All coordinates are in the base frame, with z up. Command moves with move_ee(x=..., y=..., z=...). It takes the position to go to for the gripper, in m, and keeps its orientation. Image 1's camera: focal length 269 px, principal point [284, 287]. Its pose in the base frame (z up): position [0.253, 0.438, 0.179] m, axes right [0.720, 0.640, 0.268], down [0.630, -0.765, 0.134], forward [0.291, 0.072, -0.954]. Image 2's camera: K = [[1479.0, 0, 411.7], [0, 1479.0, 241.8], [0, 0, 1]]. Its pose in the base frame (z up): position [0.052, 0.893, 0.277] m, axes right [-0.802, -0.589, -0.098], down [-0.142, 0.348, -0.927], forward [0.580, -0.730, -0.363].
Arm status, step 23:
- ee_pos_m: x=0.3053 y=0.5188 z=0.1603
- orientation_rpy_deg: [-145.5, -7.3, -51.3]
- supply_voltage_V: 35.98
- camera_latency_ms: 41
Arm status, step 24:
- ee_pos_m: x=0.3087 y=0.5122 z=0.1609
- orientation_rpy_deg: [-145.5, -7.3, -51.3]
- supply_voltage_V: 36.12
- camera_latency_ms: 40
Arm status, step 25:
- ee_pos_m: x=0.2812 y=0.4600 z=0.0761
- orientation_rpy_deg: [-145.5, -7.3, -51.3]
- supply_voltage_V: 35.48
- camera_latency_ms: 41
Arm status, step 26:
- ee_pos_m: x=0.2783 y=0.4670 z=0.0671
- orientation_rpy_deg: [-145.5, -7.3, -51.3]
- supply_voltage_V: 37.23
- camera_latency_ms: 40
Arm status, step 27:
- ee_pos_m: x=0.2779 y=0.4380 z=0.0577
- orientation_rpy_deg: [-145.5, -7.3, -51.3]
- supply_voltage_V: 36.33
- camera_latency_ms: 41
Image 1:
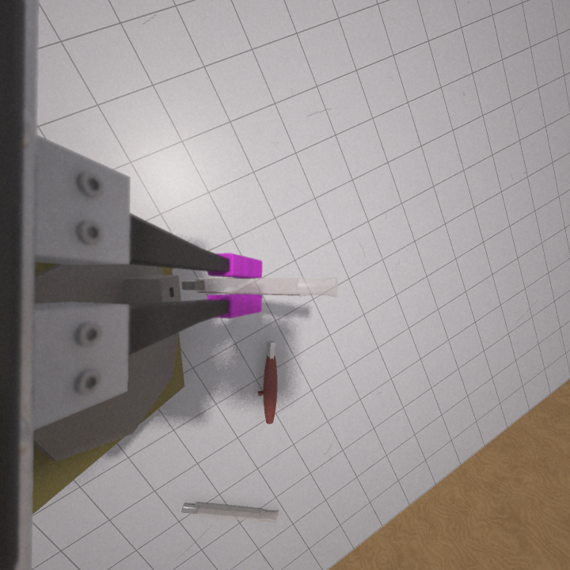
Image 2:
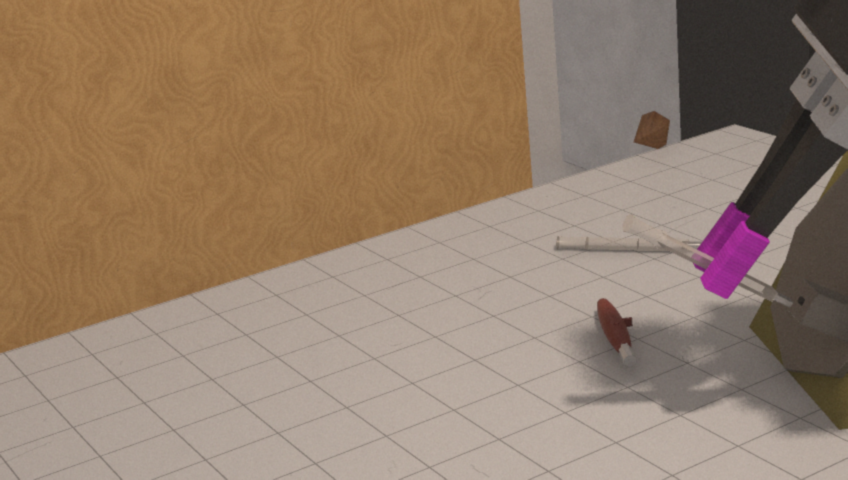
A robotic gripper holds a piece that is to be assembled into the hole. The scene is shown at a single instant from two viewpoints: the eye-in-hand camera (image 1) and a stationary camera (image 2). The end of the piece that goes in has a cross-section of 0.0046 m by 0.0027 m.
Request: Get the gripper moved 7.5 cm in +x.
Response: move_ee(x=0.3529, y=0.4380, z=0.0577)
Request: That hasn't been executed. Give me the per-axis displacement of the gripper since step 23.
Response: x=-0.0274 y=-0.0808 z=-0.1026
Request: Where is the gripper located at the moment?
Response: x=0.2779 y=0.4380 z=0.0577
